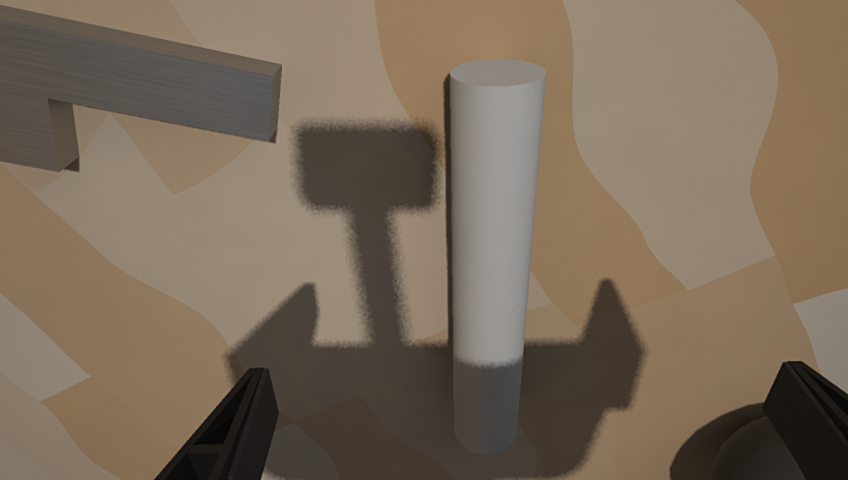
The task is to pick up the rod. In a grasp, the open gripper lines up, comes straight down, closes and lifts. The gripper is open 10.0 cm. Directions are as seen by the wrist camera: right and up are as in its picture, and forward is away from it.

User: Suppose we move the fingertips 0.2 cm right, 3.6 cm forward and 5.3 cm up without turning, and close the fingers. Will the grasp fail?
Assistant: Yes
